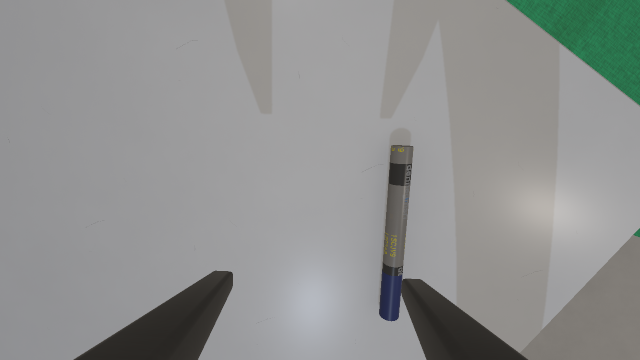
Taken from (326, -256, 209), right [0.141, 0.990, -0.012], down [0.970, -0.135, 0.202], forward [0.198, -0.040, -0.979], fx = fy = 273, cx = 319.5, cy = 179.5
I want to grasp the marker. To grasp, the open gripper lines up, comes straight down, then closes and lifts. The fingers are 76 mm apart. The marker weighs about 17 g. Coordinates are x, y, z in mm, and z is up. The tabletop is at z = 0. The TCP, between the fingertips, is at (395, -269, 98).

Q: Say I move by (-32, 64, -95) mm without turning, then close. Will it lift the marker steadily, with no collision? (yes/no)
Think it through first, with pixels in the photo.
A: Open fingertips: (347, 161) and (447, 165)
Their height above the table: 4 mm
Way in: clear.
The fingers overlap it by 12 mm from their tips.
Width at the pads: 15 mm
Once gripped, the pads press on it head-on.
Weight: about 17 g
Center of mass: (395, 236), 56 mm horizontally from the middle of where it's gripped
The pads can hold that.
Answer: yes
